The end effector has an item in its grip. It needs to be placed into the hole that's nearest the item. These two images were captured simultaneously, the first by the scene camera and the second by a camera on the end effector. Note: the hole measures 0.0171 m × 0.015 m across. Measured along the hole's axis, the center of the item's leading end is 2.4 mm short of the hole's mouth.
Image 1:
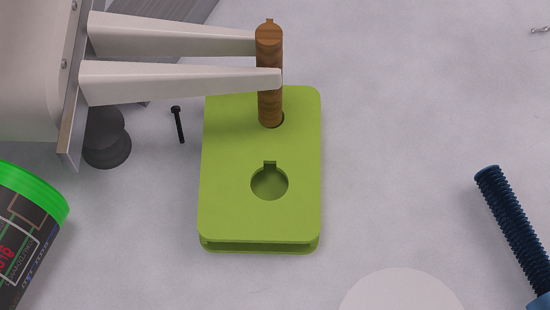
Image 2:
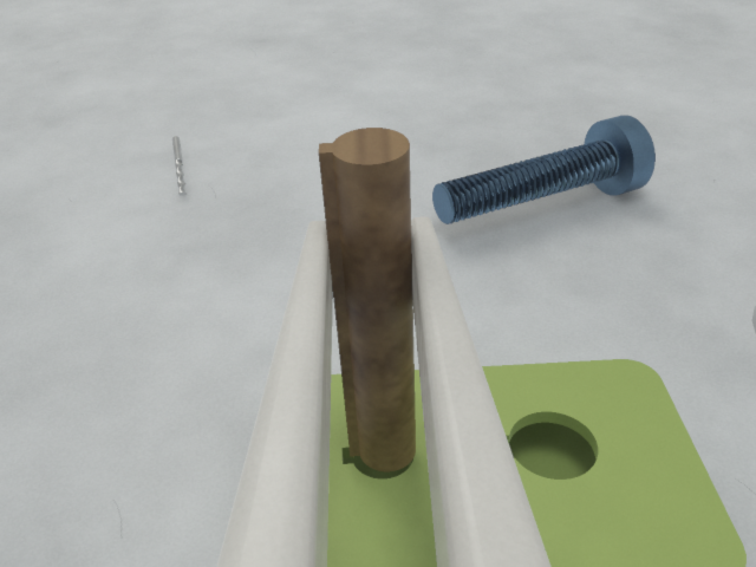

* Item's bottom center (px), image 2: [387, 448]
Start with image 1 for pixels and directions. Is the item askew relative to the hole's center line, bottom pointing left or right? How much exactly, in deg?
0°
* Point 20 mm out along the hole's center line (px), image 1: [271, 99]
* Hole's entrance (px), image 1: [271, 116]
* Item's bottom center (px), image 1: [270, 116]
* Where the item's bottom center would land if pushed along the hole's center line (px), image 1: [270, 118]
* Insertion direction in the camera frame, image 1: [-0.01, 0.44, 0.90]
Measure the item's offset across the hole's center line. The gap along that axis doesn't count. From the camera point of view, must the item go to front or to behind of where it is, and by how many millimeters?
To behind, 1 mm
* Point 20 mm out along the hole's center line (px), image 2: [380, 394]
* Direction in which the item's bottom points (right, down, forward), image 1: [0.00, 0.46, 0.89]
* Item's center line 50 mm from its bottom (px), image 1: [269, 67]
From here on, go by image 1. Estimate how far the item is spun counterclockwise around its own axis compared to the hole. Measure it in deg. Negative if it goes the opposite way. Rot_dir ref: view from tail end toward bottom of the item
-1
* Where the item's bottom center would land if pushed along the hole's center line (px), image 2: [387, 455]
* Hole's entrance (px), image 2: [382, 453]
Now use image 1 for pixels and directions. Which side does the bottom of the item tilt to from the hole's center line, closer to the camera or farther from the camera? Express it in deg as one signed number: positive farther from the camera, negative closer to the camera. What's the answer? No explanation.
-1
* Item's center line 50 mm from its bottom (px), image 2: [378, 280]
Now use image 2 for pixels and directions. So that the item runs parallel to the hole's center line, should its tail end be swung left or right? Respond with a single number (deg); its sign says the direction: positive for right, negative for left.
+1
